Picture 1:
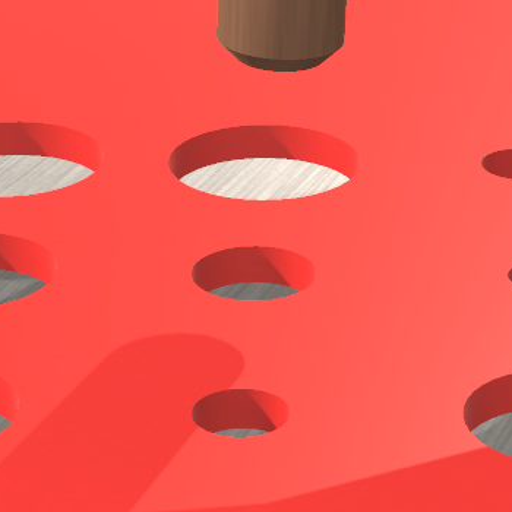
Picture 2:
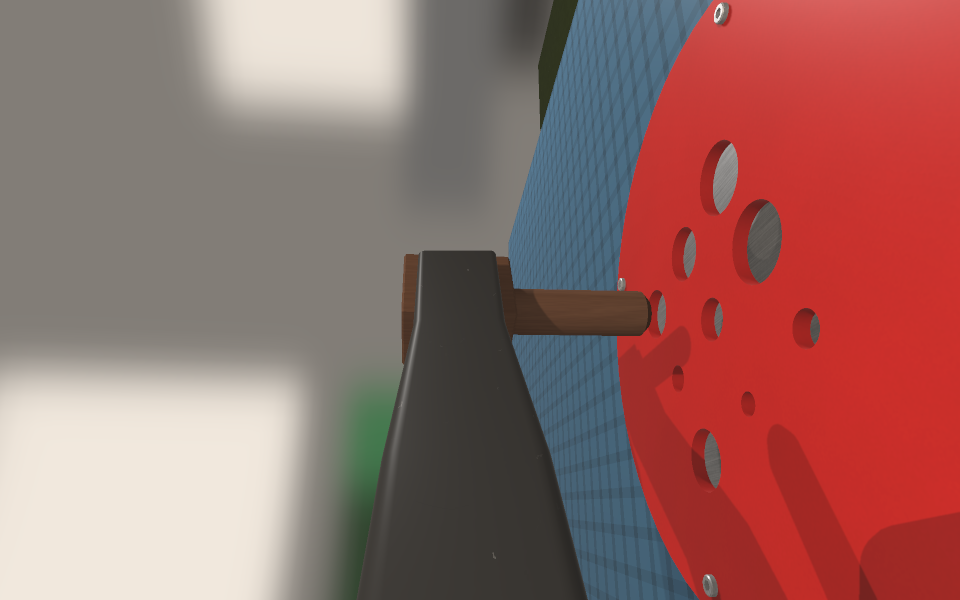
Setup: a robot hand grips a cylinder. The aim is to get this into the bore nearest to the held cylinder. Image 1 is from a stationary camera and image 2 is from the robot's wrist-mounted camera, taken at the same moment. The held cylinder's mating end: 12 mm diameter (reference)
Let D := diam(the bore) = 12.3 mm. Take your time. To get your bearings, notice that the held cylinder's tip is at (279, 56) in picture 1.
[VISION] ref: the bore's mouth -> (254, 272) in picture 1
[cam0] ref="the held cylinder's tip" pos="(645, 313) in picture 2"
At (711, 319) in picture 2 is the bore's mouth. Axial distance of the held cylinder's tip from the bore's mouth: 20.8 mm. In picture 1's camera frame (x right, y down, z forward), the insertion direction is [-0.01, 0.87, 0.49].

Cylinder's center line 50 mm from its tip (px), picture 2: (459, 310)
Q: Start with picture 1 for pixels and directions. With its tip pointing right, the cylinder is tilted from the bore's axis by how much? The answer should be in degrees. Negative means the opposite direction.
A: -2
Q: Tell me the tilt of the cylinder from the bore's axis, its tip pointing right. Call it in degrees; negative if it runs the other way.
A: -2
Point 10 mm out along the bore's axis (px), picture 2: (676, 318)
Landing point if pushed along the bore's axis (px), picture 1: (280, 255)
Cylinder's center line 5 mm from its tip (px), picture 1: (281, 5)
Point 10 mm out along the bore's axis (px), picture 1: (252, 178)
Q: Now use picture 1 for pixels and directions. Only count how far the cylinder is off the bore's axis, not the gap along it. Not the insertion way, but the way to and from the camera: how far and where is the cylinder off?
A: 4 mm too far from the camera
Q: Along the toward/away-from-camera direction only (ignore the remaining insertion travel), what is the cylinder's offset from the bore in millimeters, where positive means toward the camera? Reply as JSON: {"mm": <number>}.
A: {"mm": -4}
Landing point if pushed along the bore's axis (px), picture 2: (720, 316)
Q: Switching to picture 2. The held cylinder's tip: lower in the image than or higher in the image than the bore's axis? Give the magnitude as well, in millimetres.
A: Higher, 1 mm
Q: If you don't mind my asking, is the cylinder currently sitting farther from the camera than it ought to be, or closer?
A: closer
